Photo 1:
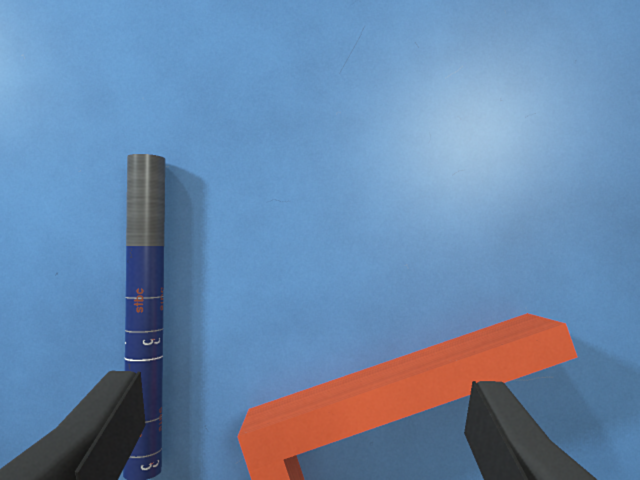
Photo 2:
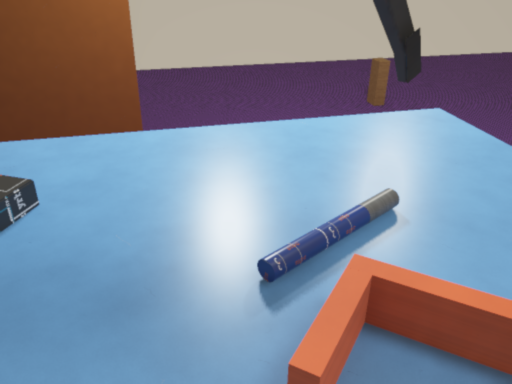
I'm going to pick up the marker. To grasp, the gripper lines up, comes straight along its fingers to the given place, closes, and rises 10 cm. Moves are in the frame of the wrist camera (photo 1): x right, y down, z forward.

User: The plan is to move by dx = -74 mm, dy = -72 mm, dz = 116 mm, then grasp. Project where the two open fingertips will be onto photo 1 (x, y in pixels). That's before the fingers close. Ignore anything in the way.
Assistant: (76, 149) and (222, 154)

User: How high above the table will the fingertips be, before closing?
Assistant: 10 mm

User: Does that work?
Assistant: Yes.
